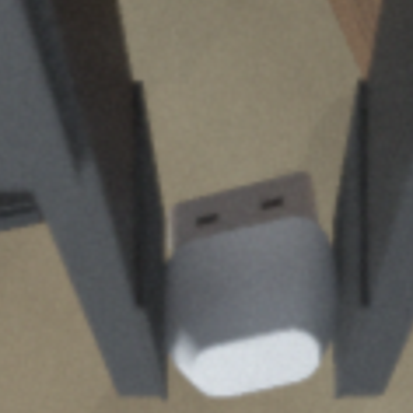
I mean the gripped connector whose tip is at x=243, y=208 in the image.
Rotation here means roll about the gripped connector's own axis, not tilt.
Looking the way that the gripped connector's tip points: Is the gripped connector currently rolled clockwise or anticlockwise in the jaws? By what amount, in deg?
anticlockwise, 12.9 deg
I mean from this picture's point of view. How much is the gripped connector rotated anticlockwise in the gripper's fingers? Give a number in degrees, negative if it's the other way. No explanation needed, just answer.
+12.9
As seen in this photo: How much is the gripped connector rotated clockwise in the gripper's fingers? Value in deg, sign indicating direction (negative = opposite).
-12.9
